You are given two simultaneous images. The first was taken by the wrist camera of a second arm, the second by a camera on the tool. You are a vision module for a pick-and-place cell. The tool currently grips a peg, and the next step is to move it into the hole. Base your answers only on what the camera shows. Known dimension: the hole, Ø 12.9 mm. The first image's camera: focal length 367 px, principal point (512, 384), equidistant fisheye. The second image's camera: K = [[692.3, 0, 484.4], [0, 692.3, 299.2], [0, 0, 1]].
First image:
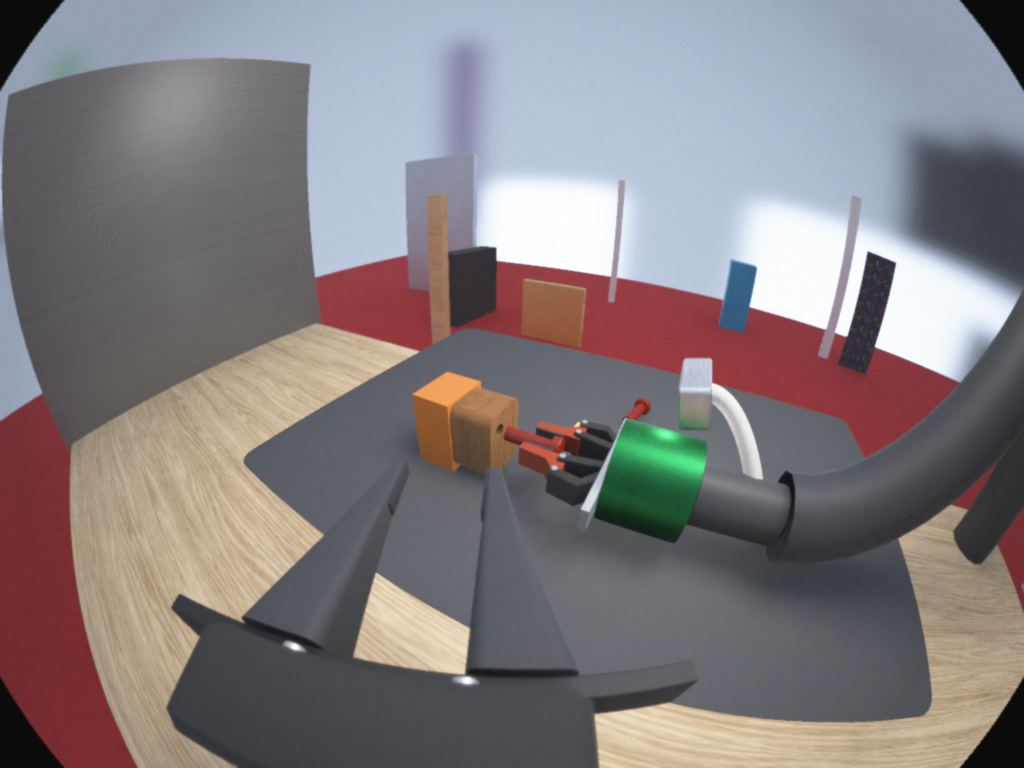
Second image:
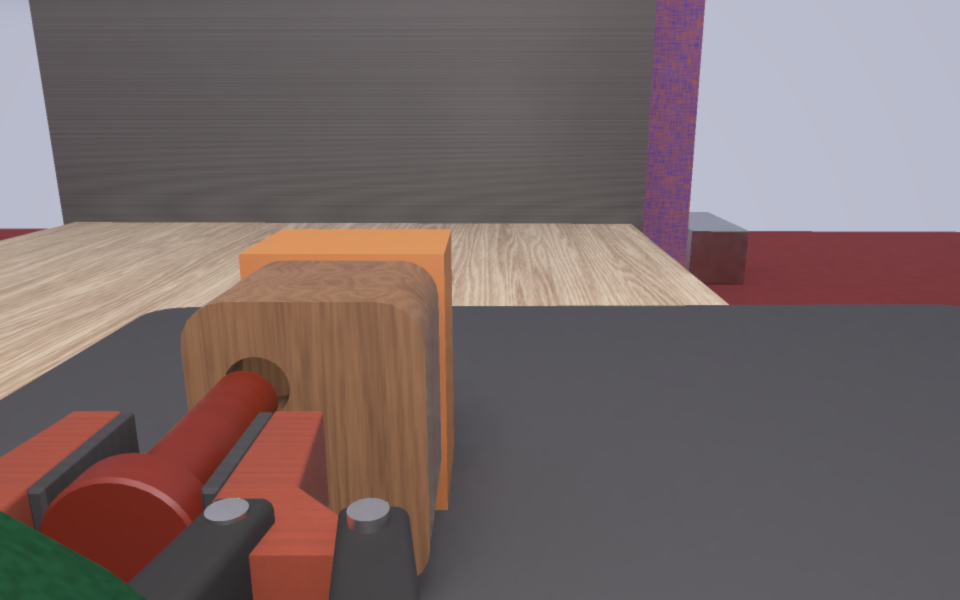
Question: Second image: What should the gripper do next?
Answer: It's lined up and straight, so slide it straight in.
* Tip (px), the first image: (507, 433)
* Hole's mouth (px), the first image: (499, 431)
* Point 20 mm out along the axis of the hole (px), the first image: (521, 438)
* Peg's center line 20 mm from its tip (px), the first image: (529, 440)
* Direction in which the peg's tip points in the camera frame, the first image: [-0.88, -0.25, 0.41]
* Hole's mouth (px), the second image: (256, 388)
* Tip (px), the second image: (245, 401)
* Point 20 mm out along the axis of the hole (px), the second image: (218, 434)
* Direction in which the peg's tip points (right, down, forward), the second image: [0.00, -0.26, 0.97]
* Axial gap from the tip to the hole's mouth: 7.0 mm
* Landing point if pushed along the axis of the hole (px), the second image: (257, 386)
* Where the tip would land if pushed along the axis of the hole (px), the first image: (499, 430)
